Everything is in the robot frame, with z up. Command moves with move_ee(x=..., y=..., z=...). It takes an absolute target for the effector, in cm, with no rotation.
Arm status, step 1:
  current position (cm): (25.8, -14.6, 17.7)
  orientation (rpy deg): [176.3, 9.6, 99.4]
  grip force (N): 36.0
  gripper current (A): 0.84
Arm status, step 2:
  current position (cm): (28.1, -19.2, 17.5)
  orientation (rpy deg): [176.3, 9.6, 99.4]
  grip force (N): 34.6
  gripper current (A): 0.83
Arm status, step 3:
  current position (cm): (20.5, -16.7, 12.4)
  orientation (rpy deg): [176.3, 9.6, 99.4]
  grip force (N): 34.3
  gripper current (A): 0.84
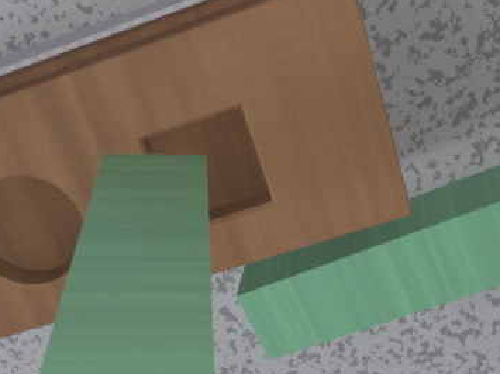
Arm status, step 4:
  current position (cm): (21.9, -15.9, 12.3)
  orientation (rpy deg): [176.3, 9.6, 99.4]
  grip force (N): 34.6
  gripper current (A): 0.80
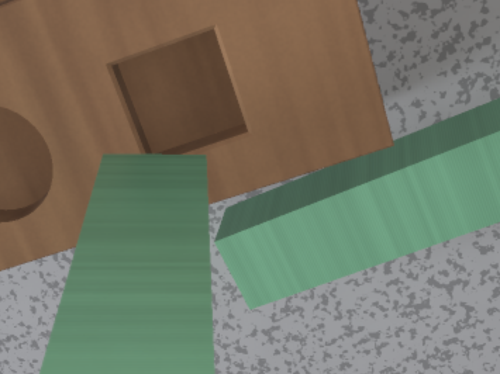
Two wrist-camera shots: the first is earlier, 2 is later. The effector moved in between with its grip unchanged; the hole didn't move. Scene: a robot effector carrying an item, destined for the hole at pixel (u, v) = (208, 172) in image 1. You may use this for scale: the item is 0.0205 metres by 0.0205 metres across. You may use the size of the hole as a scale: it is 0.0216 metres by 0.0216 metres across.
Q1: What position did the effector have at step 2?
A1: (28.1, -19.2, 17.5)
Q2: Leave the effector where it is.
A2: move_ee(x=21.9, y=-15.9, z=12.3)
